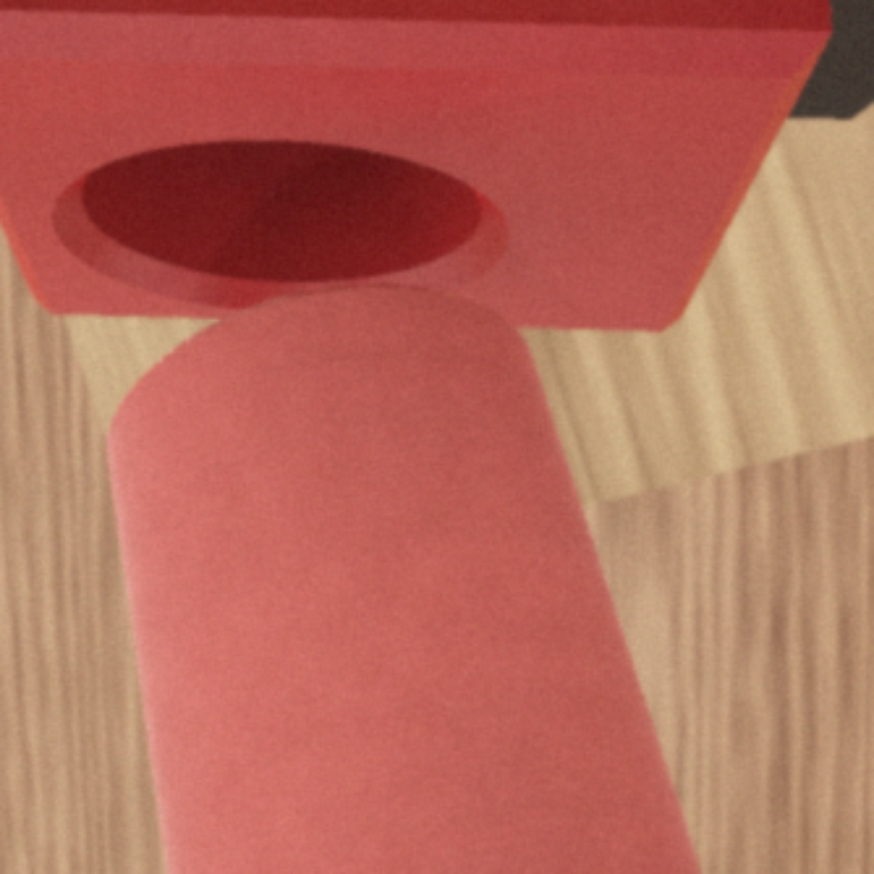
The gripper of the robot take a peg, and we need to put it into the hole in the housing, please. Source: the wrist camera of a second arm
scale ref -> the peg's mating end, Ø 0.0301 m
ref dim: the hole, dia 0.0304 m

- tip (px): (320, 401)
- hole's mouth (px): (280, 236)
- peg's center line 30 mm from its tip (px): (419, 826)
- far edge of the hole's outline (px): (279, 304)
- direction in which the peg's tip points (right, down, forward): [-0.20, -0.76, 0.62]
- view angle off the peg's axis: 59°
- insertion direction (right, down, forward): [0.03, -0.91, 0.41]
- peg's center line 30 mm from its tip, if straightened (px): (303, 861)
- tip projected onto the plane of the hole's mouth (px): (326, 214)
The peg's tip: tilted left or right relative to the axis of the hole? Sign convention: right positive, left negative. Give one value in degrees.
-13
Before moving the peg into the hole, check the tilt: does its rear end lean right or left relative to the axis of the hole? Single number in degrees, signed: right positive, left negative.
13
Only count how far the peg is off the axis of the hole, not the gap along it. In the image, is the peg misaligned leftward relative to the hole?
No
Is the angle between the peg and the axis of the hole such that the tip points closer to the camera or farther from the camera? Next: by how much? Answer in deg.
farther, 15°
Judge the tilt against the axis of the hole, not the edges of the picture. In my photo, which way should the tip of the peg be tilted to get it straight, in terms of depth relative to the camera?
Toward the camera
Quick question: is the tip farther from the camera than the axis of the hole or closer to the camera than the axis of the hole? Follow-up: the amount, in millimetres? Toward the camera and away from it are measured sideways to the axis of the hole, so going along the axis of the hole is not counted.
closer, 4.6 mm
